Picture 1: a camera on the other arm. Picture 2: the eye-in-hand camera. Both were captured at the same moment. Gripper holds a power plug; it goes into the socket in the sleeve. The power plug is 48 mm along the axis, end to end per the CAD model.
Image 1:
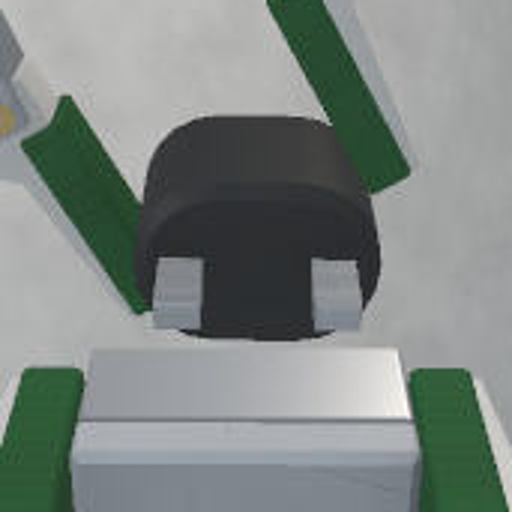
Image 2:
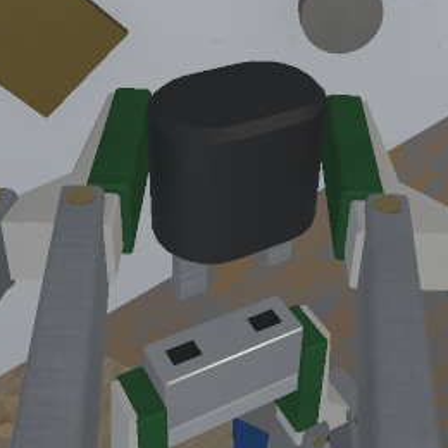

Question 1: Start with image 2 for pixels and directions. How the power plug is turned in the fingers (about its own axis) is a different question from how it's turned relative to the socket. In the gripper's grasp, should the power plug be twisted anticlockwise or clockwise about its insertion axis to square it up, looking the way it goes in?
Clockwise
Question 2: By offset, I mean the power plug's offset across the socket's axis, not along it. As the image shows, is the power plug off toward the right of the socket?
Yes
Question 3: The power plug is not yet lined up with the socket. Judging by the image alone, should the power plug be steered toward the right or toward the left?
Toward the left
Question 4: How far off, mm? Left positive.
-1.5 mm
